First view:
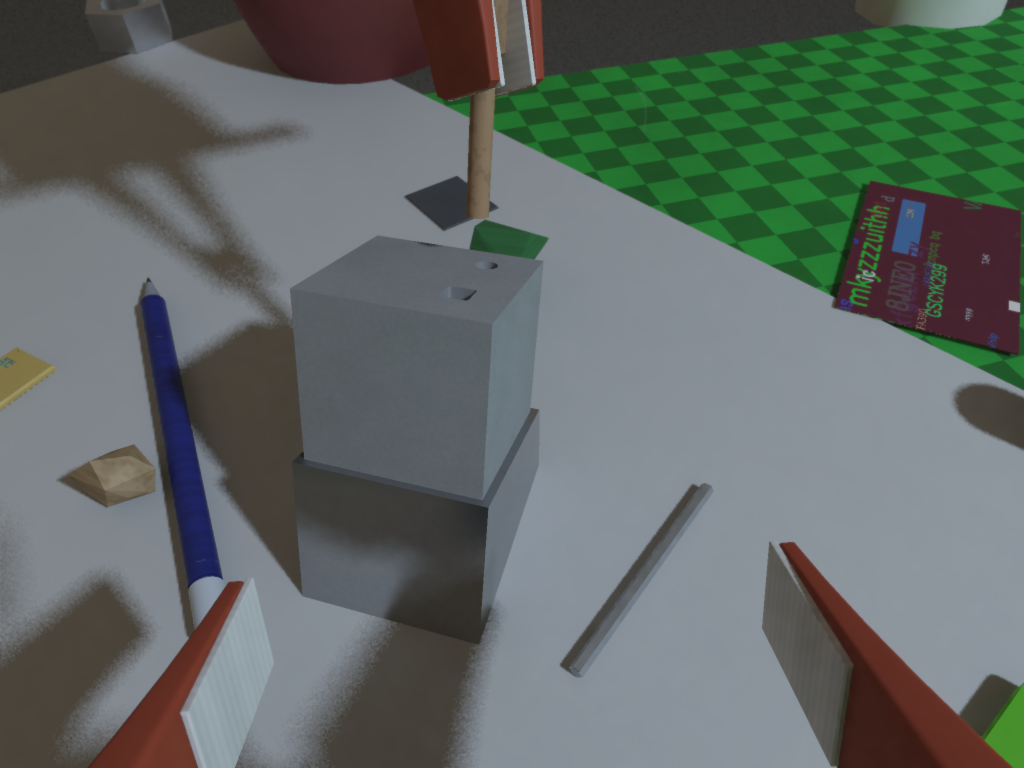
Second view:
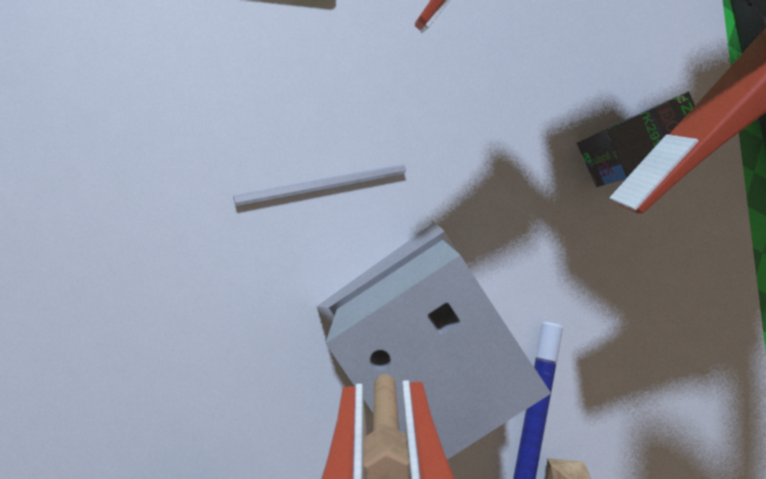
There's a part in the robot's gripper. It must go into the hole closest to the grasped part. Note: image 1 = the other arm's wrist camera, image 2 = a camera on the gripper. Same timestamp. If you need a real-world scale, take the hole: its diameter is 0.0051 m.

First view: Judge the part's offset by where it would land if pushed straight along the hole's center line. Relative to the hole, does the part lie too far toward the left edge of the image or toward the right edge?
It lies too far toward the left edge.
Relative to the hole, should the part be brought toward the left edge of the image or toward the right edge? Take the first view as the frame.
It should be brought toward the right edge.
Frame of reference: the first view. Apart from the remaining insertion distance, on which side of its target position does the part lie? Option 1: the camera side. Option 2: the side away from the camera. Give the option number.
2
